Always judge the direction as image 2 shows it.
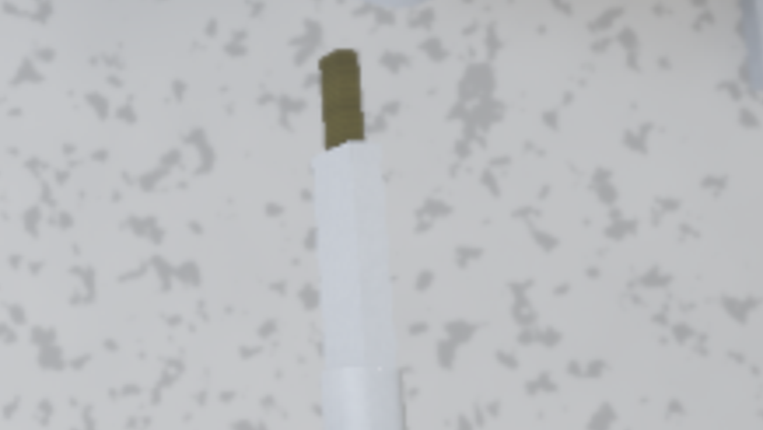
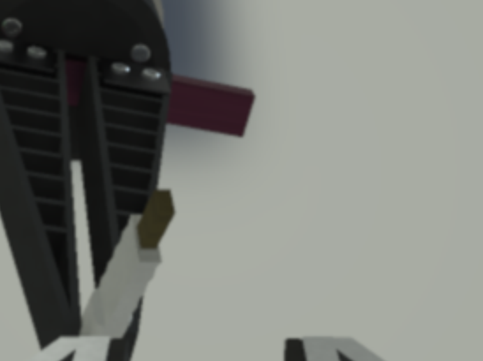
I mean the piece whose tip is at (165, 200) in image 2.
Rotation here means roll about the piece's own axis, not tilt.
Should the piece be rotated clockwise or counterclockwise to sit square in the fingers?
Clockwise
